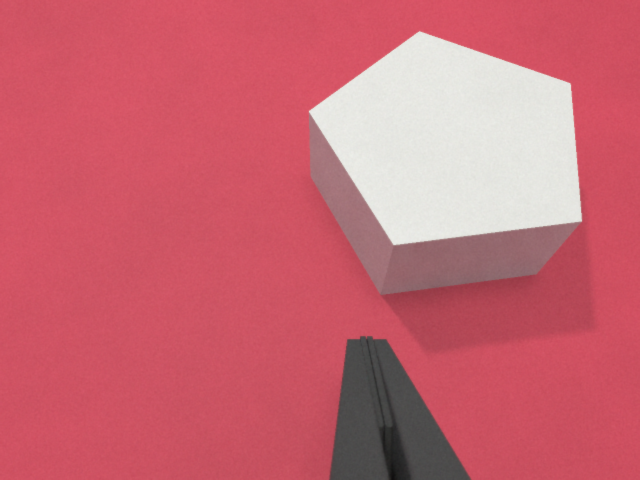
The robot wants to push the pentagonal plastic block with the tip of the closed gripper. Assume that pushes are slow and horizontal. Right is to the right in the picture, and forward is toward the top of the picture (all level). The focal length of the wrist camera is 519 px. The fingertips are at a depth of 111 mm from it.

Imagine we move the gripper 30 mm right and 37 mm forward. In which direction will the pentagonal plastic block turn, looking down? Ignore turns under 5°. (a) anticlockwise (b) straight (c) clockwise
a

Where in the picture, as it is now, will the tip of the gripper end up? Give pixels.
(478, 215)

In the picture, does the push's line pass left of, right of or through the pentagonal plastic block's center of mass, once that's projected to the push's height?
Right of it
